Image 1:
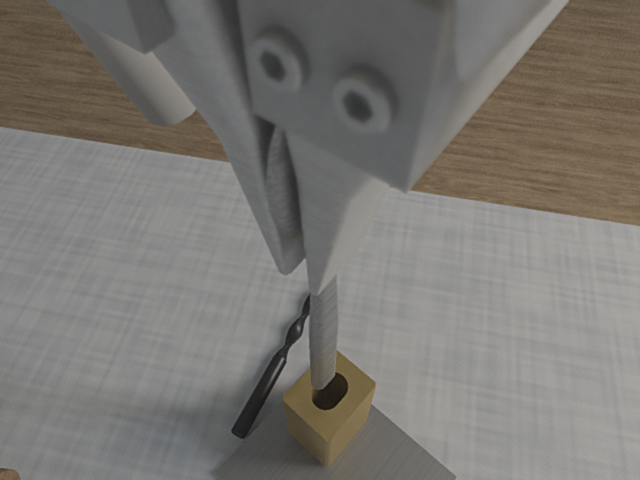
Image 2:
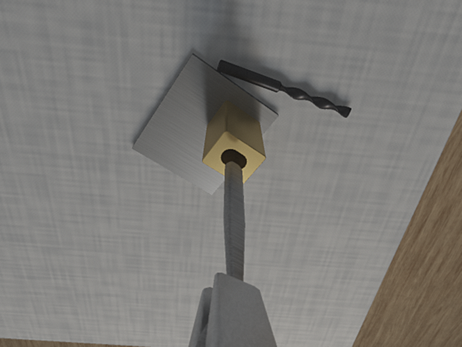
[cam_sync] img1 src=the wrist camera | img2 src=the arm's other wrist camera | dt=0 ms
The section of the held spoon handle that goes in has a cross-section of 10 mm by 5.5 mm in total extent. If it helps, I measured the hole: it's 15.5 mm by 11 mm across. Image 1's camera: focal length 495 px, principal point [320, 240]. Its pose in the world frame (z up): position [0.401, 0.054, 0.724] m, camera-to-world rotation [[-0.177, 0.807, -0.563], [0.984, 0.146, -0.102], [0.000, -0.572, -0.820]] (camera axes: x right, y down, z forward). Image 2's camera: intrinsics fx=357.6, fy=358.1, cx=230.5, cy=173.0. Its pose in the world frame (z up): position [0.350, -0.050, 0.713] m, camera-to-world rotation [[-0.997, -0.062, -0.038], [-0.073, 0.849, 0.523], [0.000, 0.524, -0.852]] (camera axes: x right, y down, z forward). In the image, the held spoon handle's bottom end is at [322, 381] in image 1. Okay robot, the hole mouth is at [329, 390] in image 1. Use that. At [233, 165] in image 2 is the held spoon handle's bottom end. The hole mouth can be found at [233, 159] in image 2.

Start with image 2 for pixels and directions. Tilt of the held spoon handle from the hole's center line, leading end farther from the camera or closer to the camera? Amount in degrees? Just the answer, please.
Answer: 0°
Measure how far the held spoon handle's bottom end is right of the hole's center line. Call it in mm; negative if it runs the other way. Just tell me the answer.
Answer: 0
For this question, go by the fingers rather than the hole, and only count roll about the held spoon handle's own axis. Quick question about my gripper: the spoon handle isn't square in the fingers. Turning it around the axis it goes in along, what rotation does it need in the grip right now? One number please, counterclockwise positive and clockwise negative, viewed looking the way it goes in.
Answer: 5°
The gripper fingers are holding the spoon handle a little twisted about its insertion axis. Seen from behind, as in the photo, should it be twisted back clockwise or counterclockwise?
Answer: Counterclockwise
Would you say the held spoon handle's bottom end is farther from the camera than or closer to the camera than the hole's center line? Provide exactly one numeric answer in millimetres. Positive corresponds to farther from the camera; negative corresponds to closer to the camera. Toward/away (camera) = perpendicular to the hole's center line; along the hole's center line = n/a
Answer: -3
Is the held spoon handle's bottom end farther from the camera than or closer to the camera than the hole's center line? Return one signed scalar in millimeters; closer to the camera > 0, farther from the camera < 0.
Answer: 3
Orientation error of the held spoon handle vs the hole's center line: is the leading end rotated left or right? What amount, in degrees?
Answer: 0°
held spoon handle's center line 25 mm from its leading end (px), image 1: [323, 354]
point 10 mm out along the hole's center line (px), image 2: [234, 168]
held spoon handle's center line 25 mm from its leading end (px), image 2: [233, 192]
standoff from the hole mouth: 11 mm
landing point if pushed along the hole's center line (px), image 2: [233, 155]
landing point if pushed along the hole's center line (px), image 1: [322, 390]
